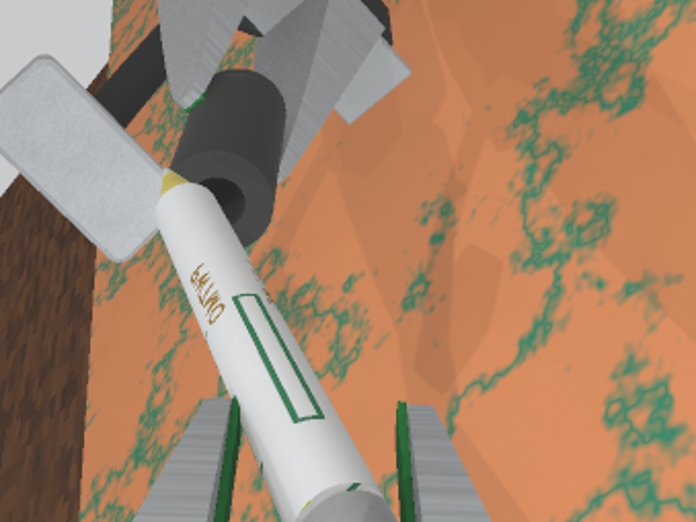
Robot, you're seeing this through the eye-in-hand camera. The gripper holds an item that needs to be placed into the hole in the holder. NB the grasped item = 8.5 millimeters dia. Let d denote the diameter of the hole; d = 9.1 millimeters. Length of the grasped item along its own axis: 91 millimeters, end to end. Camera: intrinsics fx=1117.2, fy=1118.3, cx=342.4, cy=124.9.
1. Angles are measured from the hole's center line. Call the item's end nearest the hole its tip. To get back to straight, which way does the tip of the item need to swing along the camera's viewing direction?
Toward the camera
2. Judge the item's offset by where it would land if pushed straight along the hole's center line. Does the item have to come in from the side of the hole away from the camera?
No
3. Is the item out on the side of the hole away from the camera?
No
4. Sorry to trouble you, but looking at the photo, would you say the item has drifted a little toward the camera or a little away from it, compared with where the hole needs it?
toward
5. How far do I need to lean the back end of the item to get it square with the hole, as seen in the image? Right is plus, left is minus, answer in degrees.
-17°
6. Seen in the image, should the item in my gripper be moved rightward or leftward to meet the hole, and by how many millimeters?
Rightward, 9 mm
